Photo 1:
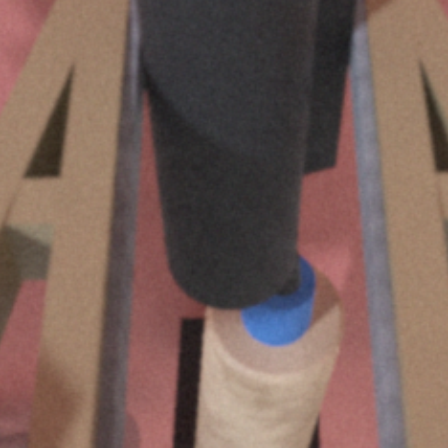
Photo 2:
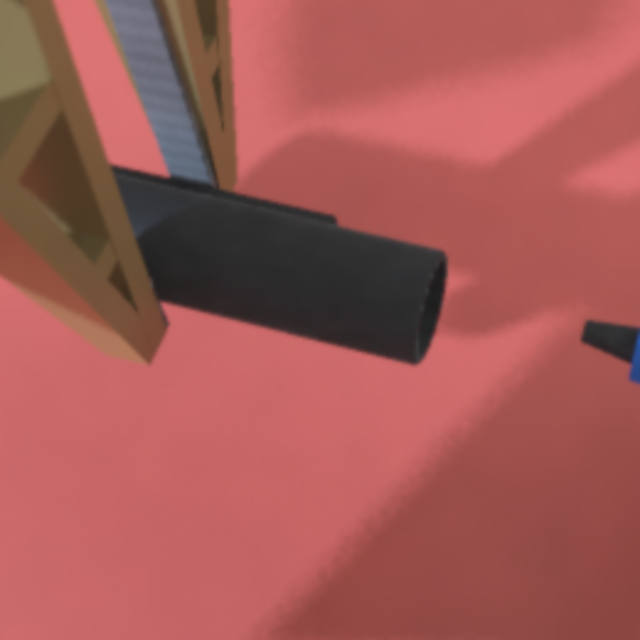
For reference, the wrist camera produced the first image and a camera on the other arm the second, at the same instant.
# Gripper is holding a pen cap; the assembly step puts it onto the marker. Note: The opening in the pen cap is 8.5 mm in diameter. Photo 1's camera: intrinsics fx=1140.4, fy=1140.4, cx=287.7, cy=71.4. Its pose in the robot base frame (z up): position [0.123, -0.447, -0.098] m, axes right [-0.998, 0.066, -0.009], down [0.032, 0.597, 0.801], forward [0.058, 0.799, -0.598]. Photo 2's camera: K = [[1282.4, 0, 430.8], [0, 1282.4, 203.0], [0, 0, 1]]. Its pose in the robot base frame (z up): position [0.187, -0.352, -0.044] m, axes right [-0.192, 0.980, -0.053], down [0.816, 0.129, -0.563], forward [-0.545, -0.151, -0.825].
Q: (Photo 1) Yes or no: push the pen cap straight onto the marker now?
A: No. Swing the pen cap's rear end 3.3° right, pivoting on its leading end. Move the pen cap 5 mm right and 7 mm farther from the camera. Then slide it straight on.
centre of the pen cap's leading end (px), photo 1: (231, 251)
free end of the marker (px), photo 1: (287, 254)
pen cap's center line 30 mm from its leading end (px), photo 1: (227, 12)
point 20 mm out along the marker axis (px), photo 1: (311, 133)
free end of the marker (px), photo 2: (583, 330)
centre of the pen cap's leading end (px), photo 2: (432, 308)
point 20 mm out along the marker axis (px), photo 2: (379, 271)
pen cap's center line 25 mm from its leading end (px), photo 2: (167, 244)
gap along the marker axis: 12 mm
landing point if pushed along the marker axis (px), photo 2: (569, 348)
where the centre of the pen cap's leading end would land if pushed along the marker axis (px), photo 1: (224, 317)
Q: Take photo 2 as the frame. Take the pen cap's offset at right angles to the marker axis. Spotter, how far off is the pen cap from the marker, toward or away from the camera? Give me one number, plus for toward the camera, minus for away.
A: +8 mm
